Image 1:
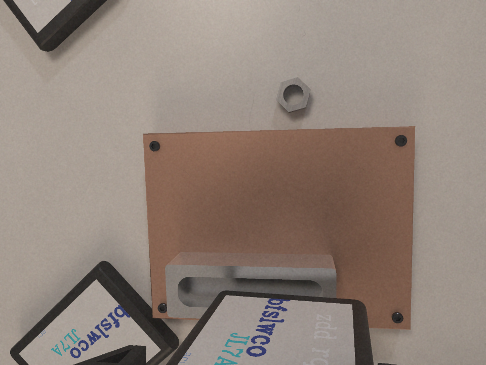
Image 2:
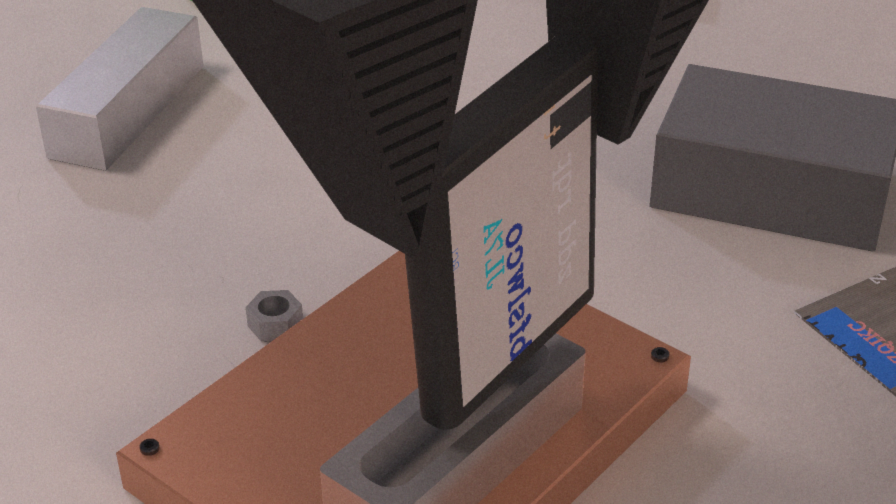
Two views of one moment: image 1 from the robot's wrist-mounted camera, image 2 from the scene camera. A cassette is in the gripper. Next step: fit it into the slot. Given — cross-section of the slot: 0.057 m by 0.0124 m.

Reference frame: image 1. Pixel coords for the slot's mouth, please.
(248, 293)
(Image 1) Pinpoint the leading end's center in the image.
(288, 307)
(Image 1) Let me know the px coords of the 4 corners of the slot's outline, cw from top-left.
(177, 276), (323, 280), (323, 312), (178, 306)
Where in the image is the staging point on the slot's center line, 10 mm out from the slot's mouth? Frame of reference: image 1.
(244, 304)
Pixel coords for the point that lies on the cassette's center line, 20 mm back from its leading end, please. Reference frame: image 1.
(280, 334)
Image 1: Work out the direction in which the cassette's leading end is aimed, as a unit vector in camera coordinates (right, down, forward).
[0.24, -0.13, 0.96]
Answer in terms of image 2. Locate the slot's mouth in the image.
(458, 407)
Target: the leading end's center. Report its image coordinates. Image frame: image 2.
(510, 351)
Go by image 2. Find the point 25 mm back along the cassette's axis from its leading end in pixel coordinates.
(507, 269)
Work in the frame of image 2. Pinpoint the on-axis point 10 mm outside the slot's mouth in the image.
(458, 373)
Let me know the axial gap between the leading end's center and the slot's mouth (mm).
6
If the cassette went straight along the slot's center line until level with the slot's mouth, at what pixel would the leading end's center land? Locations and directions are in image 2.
(509, 373)
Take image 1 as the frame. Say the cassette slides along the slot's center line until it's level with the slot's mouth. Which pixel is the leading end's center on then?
(289, 300)
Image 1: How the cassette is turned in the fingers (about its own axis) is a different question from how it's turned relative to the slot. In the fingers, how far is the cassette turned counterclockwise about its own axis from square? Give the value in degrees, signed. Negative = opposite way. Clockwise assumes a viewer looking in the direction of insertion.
4
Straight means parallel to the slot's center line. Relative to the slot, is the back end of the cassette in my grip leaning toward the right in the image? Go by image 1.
No
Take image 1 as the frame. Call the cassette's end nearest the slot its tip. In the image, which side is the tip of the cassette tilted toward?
Right
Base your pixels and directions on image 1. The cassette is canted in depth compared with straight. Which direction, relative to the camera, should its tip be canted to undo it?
Away from the camera
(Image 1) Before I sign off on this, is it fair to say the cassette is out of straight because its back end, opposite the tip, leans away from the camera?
Yes
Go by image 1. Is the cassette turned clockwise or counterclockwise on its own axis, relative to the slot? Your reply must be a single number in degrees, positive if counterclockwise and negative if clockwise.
0
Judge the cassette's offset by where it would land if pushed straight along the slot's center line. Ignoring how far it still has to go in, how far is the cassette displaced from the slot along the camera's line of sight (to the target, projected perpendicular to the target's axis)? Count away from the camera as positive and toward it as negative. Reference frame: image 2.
+11 mm
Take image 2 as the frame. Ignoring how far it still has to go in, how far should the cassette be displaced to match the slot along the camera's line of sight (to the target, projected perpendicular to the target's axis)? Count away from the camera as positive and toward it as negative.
-11 mm
